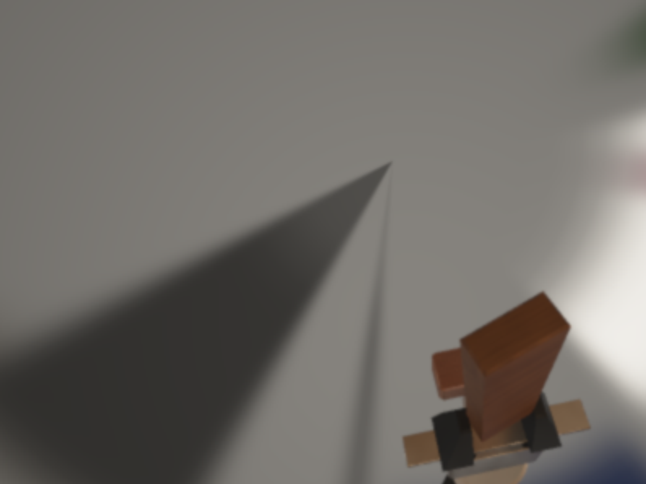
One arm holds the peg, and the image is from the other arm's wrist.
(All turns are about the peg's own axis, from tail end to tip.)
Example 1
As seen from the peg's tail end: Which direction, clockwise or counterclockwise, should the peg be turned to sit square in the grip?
counterclockwise
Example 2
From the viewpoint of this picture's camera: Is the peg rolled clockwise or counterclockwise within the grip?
counterclockwise
